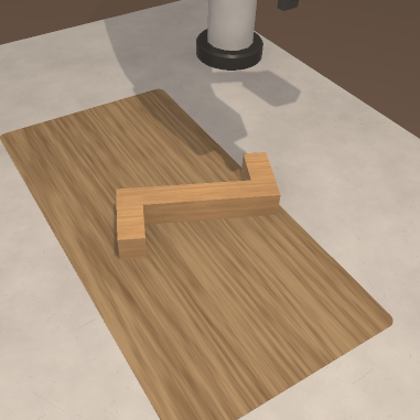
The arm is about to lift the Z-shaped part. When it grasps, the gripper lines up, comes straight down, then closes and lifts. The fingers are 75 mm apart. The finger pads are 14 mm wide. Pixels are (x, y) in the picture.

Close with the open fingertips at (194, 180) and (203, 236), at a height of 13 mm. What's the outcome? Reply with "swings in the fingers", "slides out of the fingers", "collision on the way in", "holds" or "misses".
holds
